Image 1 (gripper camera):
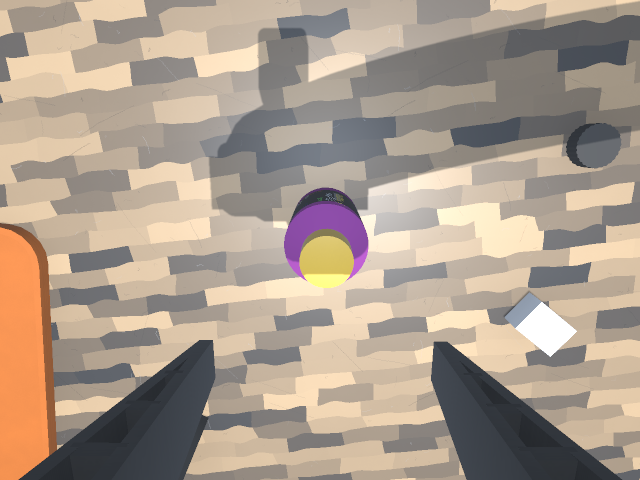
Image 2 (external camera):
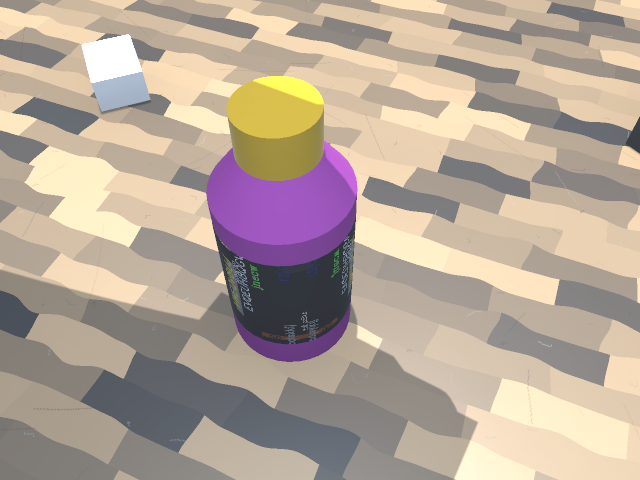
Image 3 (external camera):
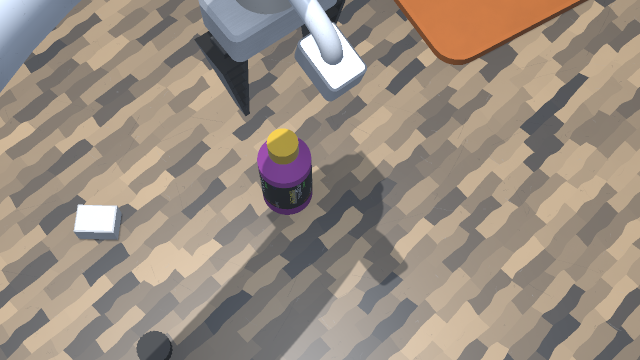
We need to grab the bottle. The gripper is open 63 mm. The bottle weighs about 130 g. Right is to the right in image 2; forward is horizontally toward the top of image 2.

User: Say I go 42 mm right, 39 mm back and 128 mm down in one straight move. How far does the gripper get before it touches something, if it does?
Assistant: About 105 mm
